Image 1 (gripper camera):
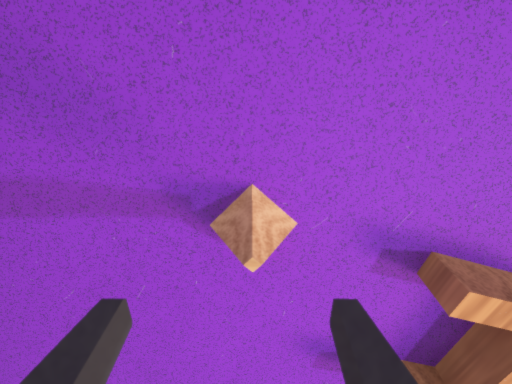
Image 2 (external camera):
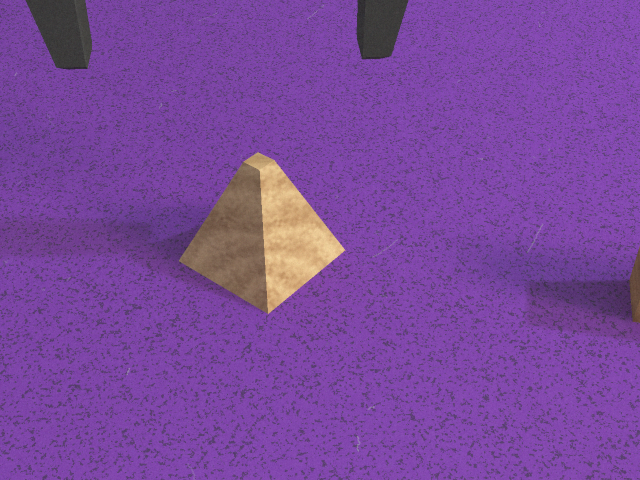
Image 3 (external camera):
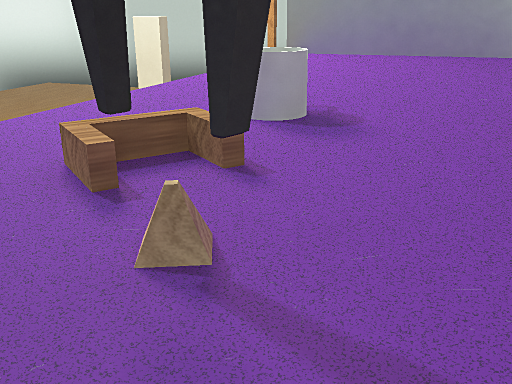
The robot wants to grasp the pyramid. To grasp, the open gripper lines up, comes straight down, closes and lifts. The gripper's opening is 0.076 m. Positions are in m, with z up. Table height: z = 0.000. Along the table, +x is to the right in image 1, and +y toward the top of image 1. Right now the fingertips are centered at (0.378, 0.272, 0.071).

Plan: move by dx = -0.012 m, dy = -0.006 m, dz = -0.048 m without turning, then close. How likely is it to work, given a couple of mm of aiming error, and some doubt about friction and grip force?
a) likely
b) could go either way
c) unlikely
b
